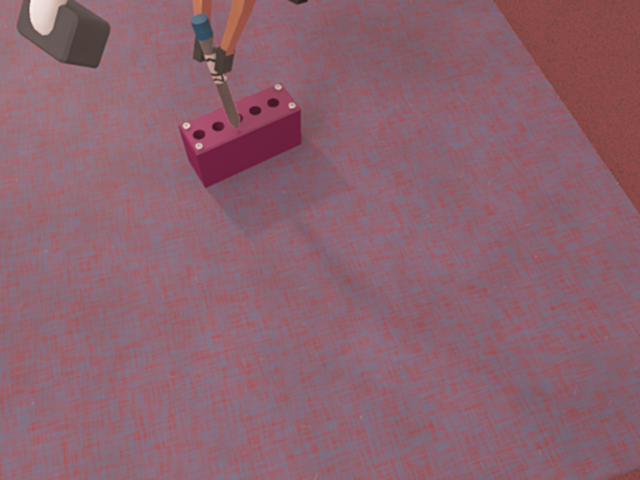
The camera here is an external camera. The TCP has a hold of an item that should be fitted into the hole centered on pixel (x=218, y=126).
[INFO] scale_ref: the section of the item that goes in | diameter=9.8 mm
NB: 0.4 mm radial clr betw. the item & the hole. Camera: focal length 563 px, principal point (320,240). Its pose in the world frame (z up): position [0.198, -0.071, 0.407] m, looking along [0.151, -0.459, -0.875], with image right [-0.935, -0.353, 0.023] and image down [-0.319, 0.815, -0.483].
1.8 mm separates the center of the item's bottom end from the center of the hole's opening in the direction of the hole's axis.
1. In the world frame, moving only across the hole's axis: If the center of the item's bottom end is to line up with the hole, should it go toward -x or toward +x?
+x
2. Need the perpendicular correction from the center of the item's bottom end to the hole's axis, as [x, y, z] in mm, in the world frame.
[15.7, 2.5, 0.0]
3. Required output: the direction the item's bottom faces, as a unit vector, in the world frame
[-0.20, 0.06, -0.98]
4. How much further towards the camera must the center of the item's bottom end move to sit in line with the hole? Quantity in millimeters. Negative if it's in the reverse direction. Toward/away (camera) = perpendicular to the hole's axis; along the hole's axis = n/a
-7
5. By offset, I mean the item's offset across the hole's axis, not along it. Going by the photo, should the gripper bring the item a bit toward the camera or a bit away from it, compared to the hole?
A bit away from the camera, 7 mm.
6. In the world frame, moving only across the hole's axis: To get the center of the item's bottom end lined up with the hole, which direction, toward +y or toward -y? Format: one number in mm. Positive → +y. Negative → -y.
2
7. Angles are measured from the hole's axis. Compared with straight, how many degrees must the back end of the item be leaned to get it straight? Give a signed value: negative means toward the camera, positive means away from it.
-9°
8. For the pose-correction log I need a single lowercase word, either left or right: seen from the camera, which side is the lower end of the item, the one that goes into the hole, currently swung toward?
right
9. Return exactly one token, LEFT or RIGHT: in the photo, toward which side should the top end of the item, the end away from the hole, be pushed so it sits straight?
RIGHT
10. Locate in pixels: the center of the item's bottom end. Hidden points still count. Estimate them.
(236,128)
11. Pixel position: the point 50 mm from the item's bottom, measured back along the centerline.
(219,78)
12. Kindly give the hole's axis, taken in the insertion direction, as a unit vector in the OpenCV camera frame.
[-0.02, 0.48, 0.88]
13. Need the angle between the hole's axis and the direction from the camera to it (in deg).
41 degrees
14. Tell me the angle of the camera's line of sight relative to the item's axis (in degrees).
50 degrees
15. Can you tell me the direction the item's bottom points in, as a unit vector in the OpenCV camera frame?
[0.14, 0.59, 0.80]
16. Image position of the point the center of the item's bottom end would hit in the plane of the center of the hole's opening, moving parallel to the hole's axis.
(237,129)
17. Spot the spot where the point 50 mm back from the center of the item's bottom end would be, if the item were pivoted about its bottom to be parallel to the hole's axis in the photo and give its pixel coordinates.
(229,83)
